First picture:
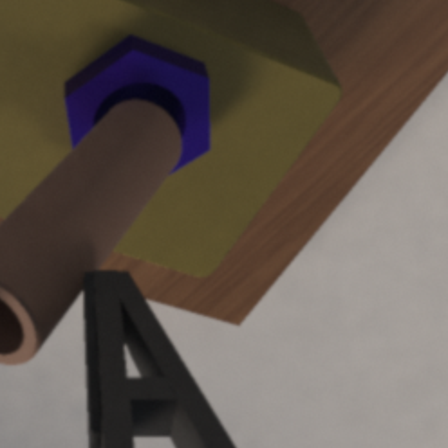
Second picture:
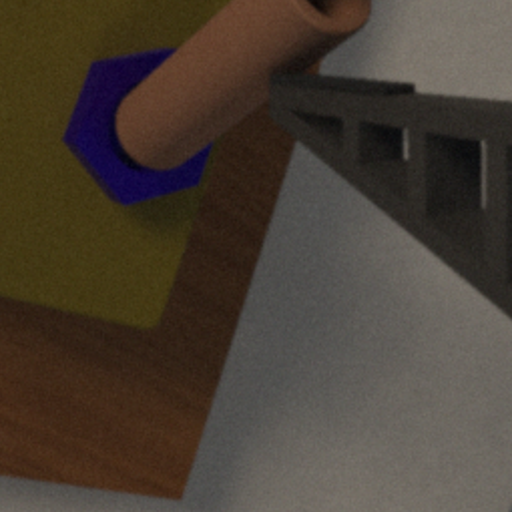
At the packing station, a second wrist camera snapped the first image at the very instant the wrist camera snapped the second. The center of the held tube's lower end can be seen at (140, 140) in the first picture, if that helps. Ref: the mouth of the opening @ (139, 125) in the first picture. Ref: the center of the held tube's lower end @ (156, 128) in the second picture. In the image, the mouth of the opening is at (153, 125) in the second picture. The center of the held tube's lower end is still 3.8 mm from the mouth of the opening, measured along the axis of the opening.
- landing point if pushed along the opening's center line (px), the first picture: (139, 130)
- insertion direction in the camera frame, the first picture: [0.00, -0.70, 0.71]
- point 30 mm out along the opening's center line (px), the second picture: (231, 141)
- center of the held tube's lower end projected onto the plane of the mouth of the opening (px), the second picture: (148, 126)
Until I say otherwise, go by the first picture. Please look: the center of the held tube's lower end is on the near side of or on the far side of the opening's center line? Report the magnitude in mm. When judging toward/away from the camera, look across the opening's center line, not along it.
far side, 1.0 mm
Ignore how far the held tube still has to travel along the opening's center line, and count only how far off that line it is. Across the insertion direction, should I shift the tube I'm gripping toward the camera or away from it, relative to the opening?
I should shift it toward the camera.
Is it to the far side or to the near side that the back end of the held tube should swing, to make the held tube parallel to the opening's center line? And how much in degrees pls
far side, 10°
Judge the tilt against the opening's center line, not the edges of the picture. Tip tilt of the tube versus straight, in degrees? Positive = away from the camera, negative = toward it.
+10°
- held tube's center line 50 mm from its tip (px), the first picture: (12, 291)
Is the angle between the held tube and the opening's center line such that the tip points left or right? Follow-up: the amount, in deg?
right, 25°
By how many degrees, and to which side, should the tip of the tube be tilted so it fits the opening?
25° to the left
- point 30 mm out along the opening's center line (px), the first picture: (154, 222)
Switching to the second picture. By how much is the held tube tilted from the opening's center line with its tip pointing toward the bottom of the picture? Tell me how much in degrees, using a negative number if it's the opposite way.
27
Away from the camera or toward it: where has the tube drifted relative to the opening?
Toward it
